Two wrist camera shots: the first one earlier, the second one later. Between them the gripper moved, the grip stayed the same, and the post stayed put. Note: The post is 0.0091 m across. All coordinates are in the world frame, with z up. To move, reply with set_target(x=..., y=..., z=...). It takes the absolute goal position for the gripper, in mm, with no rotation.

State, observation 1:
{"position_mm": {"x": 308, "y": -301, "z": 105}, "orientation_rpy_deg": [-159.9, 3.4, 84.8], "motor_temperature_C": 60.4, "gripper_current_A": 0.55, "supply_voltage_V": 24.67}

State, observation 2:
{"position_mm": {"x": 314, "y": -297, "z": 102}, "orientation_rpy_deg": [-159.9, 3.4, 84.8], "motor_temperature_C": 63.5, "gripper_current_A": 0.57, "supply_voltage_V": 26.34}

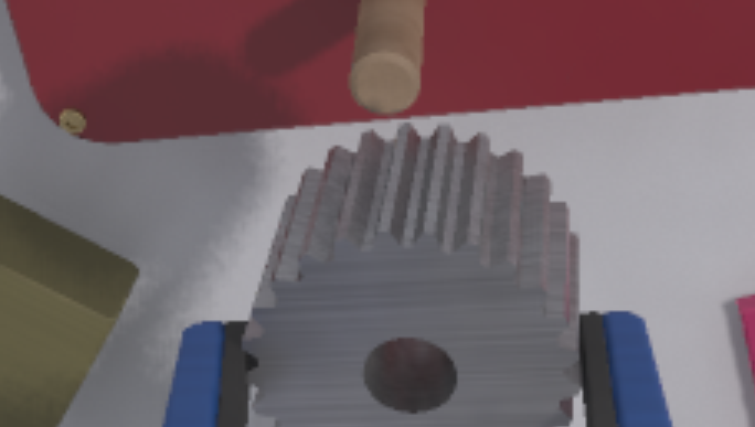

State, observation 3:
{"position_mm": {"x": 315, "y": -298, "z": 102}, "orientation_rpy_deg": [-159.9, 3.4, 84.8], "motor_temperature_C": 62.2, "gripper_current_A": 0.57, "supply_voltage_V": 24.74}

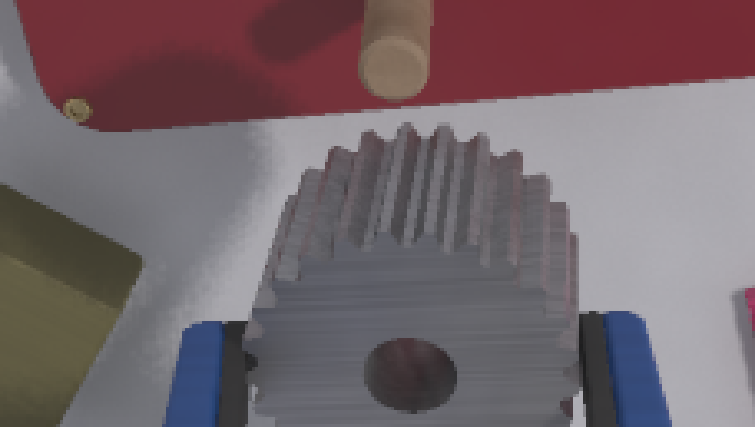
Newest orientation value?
[-159.9, 3.4, 84.8]
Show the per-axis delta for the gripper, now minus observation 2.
{"x": 1, "y": -1, "z": 0}
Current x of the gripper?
315
